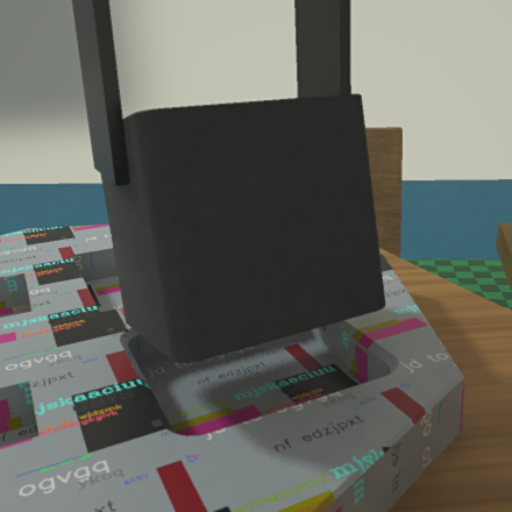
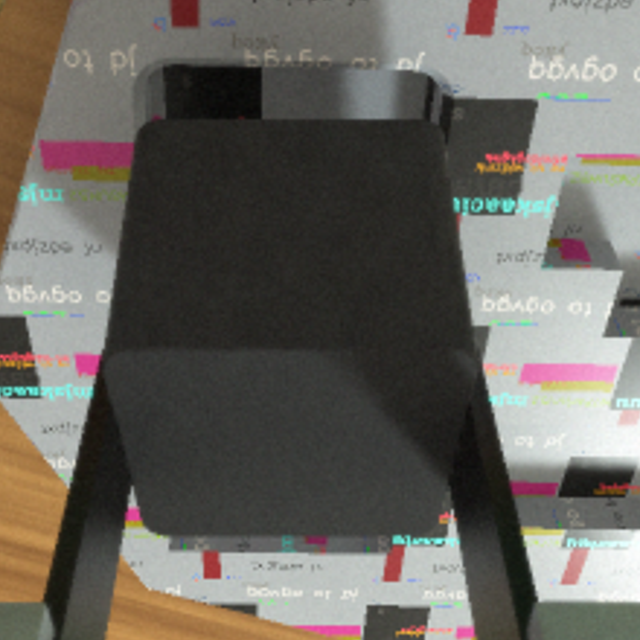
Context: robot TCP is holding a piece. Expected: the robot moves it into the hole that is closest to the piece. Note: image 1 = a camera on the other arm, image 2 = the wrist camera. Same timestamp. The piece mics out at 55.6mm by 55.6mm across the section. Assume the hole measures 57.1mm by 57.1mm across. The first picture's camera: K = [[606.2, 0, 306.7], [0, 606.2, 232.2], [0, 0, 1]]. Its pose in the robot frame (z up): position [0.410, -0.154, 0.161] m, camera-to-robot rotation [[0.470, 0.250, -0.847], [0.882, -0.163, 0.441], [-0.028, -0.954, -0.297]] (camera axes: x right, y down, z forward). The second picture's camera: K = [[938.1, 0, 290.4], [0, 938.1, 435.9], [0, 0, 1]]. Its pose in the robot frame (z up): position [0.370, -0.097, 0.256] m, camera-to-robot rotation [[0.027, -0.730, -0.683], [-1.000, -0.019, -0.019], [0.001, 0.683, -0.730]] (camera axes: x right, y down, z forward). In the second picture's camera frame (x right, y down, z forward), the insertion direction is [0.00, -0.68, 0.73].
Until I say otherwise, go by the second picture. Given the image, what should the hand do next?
Swing the piece's rear end 12° nearer to the camera, pivoting on its leading end. Move the piece 0.6 mm nearer to the camera. Then guide it straight in.
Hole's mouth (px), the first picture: [251, 347]
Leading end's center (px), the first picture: [248, 314]
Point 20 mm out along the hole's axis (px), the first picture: [247, 279]
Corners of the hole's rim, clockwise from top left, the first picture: [122, 331], [297, 291], [400, 366], [179, 436]
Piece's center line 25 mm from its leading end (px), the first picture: [235, 222]
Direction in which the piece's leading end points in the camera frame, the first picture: [0.13, 0.98, 0.12]
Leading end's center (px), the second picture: [290, 236]
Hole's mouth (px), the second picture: [290, 209]
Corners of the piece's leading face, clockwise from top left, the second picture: [131, 117], [448, 117], [414, 329], [165, 329]
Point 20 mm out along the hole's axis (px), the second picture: [290, 262]
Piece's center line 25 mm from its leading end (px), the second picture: [290, 331]
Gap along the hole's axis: 9.8 mm
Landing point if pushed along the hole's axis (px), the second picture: [290, 211]
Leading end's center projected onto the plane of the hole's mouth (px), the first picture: [250, 347]
